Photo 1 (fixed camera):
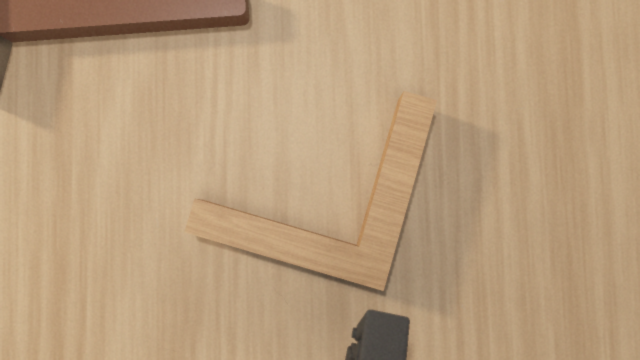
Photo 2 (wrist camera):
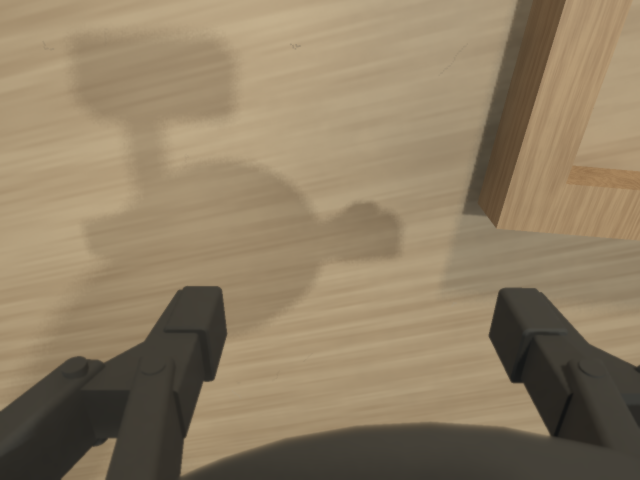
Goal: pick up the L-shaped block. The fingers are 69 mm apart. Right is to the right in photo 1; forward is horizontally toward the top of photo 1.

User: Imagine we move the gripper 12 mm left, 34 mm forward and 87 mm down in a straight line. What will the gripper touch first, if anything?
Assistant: The L-shaped block
